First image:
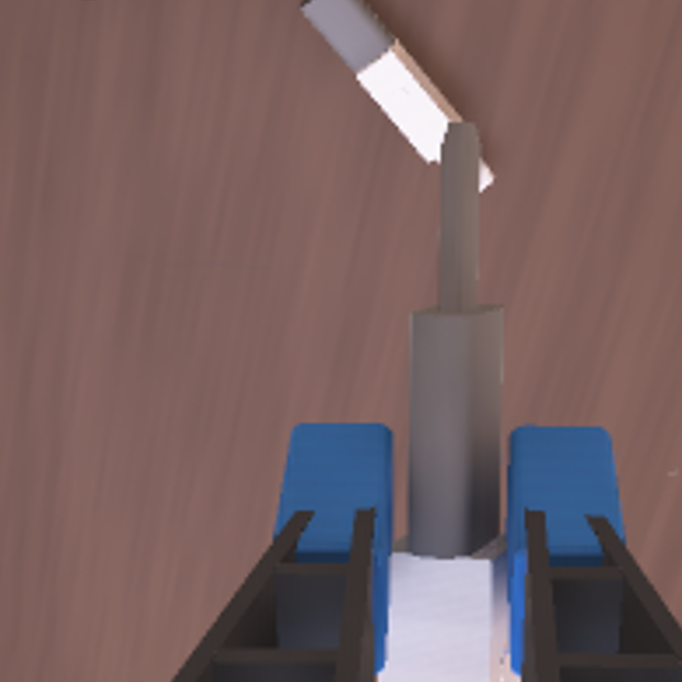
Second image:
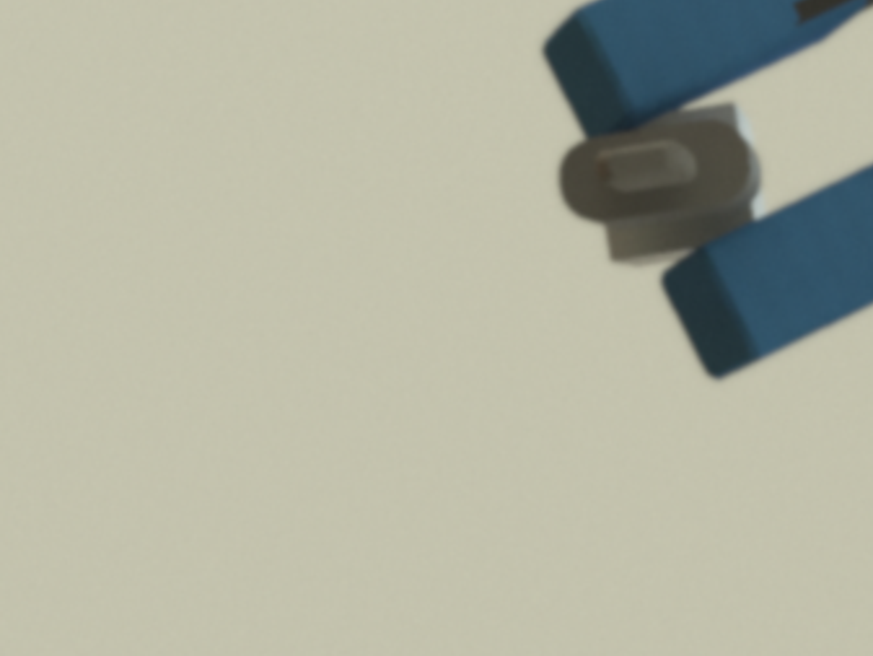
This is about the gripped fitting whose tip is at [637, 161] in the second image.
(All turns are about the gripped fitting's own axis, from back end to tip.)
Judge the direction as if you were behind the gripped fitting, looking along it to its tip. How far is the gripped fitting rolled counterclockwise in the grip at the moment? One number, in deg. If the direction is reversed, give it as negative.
18
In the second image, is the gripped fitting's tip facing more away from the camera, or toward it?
Toward
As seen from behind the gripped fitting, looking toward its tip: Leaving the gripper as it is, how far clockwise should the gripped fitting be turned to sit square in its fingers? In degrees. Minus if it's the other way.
18
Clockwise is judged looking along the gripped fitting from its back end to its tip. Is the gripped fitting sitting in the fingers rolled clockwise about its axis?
No
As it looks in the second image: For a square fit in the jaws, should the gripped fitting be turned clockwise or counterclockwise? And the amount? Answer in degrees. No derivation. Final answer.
18° counterclockwise
